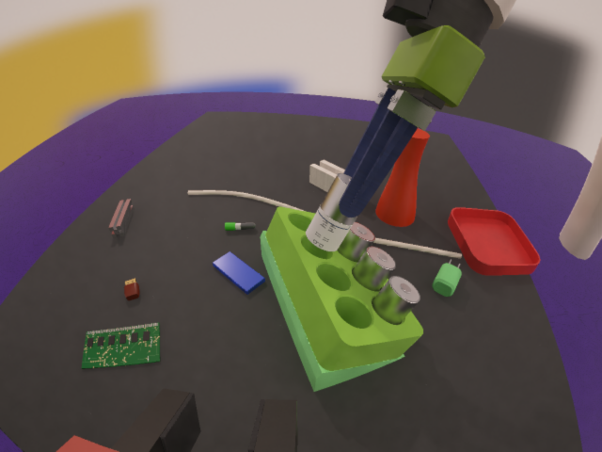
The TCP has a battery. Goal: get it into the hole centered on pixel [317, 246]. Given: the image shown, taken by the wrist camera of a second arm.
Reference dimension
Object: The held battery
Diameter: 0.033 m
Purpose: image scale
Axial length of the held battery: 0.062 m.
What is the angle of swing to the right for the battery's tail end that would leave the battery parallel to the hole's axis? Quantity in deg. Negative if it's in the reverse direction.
-1
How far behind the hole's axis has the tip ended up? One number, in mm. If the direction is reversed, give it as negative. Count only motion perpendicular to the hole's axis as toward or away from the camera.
-16.3
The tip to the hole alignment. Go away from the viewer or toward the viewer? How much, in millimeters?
away, 16.3 mm
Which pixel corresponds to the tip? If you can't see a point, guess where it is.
[321, 240]
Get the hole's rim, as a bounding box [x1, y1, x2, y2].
[301, 235, 333, 258]
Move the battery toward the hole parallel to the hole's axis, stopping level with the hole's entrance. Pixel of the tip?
[313, 254]
